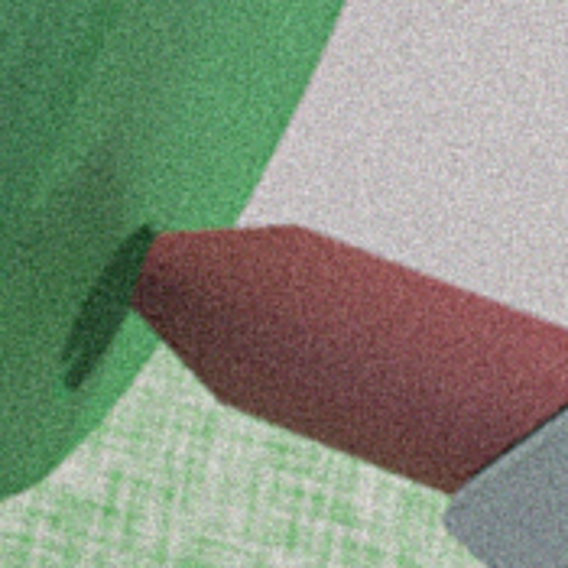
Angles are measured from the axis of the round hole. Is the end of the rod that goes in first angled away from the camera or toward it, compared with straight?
toward

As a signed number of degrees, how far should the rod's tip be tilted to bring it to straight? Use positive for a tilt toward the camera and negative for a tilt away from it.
-5°

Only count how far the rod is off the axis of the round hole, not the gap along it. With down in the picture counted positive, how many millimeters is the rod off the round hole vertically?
-6 mm

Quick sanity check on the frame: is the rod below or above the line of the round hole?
Above

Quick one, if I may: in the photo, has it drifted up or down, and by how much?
Up, 6 mm

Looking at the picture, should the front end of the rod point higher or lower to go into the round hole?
higher

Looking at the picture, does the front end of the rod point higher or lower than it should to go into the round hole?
lower

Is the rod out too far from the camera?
Yes

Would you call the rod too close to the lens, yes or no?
No
